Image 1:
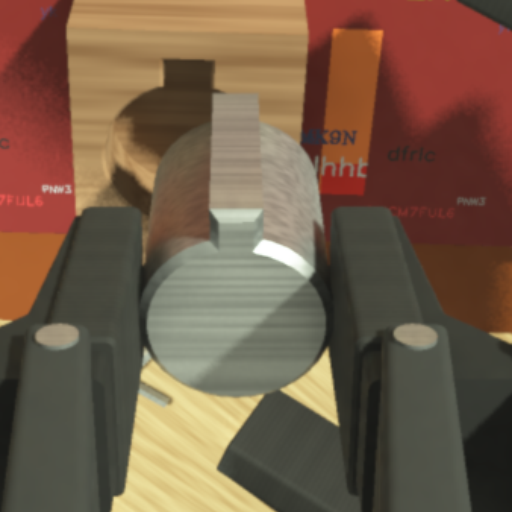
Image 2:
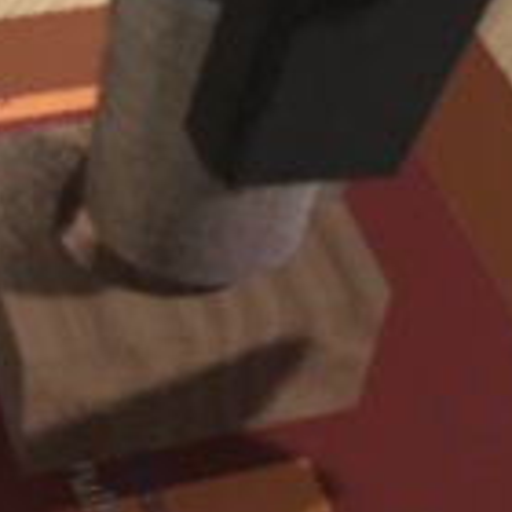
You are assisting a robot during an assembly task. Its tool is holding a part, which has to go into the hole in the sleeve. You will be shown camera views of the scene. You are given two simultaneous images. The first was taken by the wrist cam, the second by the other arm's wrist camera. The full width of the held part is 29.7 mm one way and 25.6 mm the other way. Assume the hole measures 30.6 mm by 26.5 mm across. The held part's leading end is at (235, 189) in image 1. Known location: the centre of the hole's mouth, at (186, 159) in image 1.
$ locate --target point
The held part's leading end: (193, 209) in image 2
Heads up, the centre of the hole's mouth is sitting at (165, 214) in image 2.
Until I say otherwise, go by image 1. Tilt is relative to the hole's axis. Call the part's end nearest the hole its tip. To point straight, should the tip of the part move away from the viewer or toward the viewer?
toward
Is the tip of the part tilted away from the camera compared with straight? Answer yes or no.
yes
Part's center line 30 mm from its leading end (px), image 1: (236, 298)
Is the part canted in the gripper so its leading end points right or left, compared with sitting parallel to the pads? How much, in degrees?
0°
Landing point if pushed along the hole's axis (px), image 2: (185, 261)
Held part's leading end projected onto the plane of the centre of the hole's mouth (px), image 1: (235, 160)
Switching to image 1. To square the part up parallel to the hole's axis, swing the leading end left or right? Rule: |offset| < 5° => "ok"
ok
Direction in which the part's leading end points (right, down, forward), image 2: [-0.12, 0.64, 0.76]
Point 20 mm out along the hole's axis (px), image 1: (181, 228)
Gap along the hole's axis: 9 mm
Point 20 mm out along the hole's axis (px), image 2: (180, 88)
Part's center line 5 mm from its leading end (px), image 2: (199, 177)
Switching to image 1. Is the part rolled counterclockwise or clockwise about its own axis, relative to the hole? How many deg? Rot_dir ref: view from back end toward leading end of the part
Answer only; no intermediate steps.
Counterclockwise, 2°
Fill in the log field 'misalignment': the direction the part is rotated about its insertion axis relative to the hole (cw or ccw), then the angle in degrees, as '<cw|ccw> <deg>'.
ccw 2
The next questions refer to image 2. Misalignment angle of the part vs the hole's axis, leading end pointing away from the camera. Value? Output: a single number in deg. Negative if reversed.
-1
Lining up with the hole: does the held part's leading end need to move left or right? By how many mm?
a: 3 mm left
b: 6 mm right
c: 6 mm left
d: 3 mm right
a
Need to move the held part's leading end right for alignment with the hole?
No
